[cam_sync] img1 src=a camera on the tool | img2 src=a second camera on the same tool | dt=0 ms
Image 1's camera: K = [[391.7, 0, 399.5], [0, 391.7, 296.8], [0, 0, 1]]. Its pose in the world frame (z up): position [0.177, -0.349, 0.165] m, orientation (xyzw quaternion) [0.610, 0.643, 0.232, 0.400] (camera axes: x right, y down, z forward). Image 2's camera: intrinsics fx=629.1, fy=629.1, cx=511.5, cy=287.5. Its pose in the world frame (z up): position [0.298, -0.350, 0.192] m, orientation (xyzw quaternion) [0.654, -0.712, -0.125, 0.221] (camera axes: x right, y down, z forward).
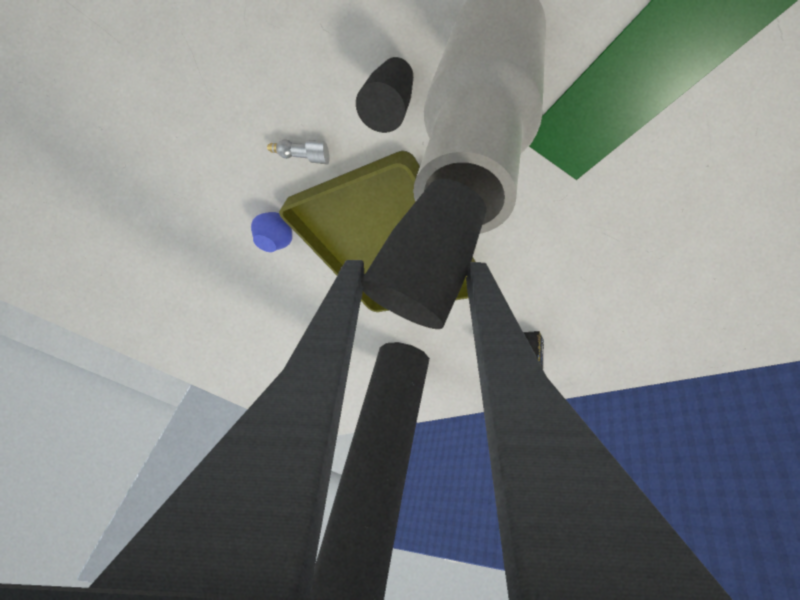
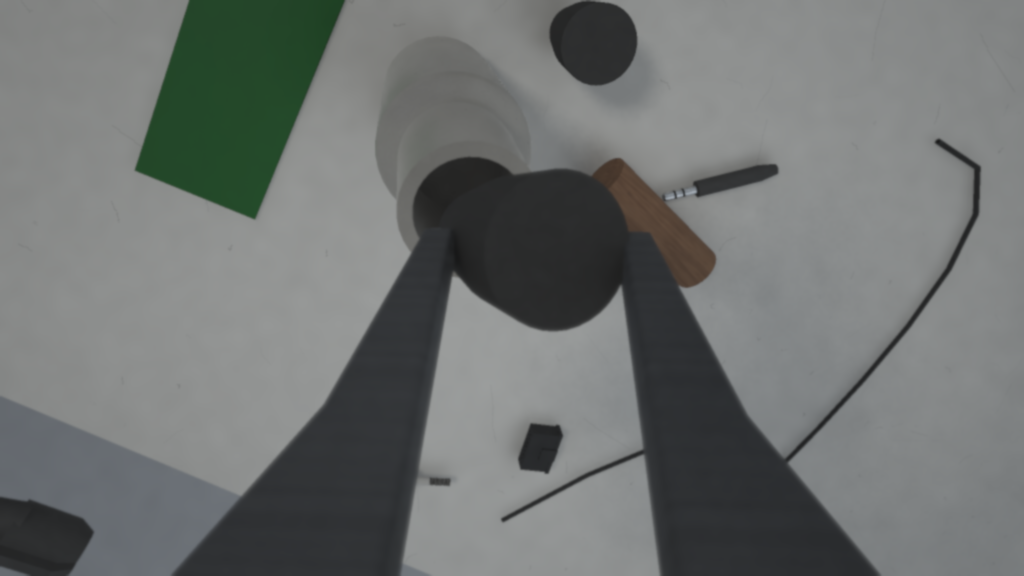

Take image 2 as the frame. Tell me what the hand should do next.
Swing the gripped bung's rear end 18.4° left and 14.6° farther from the camera, pivoting on its leading end. Move the gripped bung 0.0008 m left and 0.0030 m closer to the camera. Then push it straight in.
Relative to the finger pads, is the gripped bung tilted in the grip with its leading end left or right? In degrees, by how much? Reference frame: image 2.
left, 25.5°
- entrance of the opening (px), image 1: (463, 197)
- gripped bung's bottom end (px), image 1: (456, 200)
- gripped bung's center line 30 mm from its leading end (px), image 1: (407, 293)
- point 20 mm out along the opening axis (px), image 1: (452, 247)
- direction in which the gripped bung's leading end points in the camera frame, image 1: [0.46, -0.86, 0.24]
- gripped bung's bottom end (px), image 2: (480, 235)
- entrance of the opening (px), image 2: (470, 213)
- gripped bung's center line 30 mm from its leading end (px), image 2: (549, 249)
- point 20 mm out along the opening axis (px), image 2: (481, 255)
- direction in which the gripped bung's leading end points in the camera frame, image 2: [-0.39, -0.15, 0.91]
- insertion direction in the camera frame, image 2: [-0.15, -0.47, 0.87]
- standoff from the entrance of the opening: 0.0051 m
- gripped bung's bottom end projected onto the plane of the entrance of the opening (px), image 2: (477, 225)
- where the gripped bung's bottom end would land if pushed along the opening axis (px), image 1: (459, 189)
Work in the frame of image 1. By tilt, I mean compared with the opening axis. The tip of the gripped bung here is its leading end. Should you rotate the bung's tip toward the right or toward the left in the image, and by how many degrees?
Toward the left, 13.6°
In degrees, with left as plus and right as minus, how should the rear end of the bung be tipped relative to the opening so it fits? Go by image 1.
-13.6°
